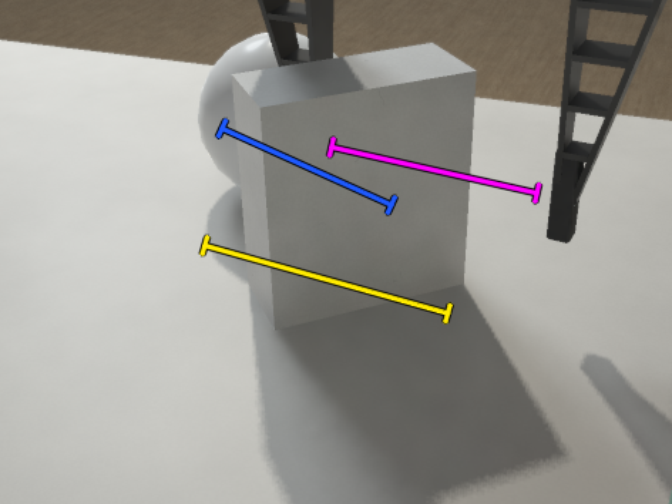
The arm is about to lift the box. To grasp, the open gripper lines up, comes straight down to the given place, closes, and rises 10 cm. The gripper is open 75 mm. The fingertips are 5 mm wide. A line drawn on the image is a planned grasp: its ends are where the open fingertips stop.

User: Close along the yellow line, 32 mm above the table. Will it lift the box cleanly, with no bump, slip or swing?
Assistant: No
